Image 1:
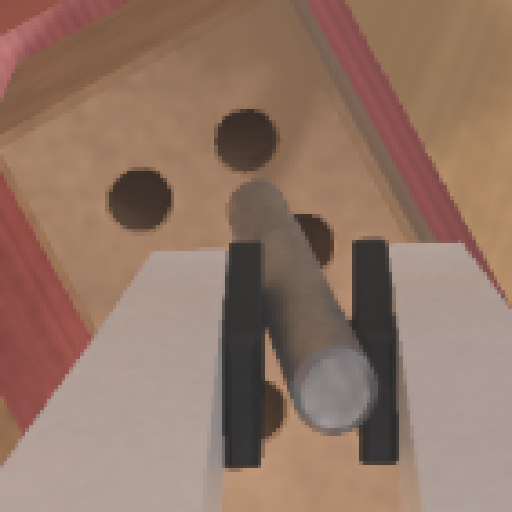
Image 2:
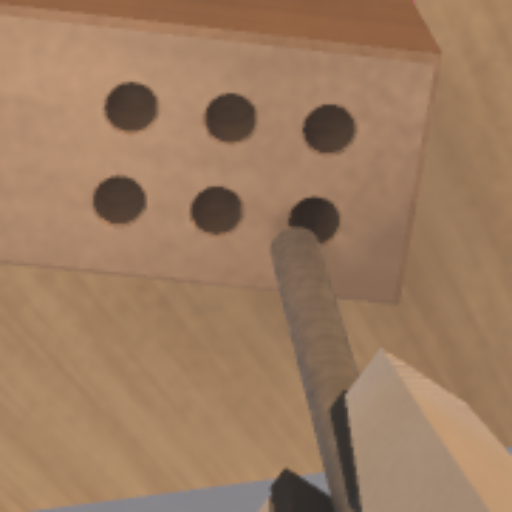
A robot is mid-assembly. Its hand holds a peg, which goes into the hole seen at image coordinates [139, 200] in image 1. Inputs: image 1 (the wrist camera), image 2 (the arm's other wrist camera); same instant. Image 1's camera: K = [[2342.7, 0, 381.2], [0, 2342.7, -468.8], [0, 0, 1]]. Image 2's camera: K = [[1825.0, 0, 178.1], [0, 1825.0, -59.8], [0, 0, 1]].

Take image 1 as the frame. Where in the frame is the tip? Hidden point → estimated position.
[256, 209]

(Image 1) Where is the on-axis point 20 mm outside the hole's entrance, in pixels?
[133, 275]

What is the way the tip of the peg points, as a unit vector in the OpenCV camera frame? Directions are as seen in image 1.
[-0.13, 0.10, 0.99]

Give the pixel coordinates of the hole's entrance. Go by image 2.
[329, 129]

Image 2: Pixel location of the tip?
[294, 246]

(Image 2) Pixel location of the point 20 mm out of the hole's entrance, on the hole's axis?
[358, 214]

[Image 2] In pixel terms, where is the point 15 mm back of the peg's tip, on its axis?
[318, 336]

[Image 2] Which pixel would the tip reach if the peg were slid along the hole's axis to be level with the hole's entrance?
[285, 209]

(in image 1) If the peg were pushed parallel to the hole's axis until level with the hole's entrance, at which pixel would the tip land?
[253, 180]

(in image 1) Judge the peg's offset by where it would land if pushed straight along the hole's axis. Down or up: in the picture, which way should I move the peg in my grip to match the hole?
down

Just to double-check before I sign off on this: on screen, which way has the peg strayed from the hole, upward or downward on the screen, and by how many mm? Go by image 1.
Upward, 1 mm

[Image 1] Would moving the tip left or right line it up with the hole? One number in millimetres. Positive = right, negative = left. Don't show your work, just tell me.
-9

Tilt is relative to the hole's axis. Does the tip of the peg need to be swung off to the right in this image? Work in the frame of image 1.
Yes.

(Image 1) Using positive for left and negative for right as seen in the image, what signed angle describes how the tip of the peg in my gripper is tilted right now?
3°

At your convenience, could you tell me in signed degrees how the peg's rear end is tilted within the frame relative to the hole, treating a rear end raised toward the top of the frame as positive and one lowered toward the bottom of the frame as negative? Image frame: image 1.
+5°

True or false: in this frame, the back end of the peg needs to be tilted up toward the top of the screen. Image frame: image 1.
False
